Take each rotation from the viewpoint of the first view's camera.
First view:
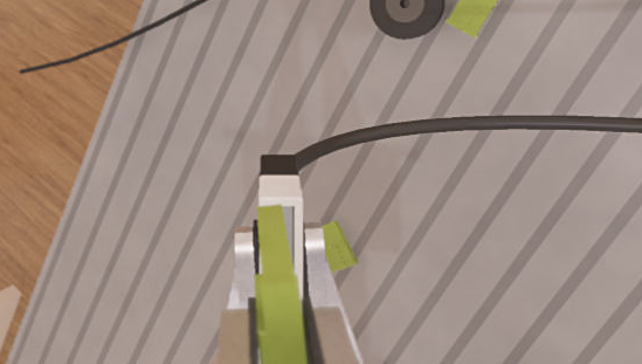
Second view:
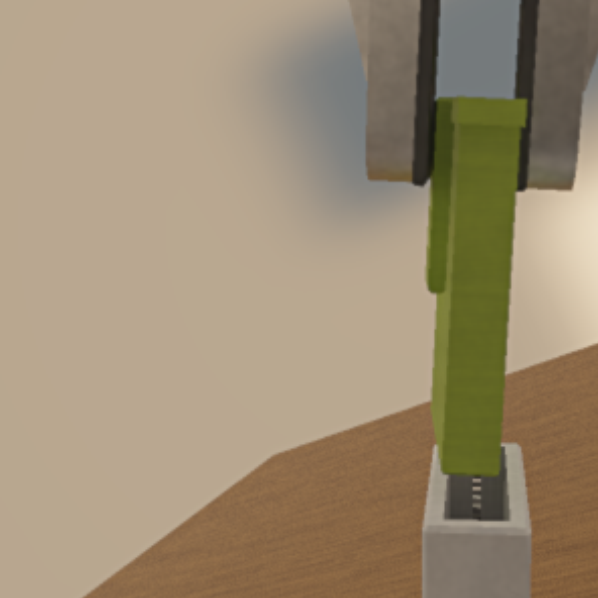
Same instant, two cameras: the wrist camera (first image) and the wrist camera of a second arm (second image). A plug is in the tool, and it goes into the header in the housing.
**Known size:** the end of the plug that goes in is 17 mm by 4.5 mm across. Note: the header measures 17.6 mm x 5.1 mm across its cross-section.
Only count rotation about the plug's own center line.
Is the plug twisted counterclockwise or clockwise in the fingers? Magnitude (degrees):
Counterclockwise, 5 degrees
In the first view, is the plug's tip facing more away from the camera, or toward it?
Away
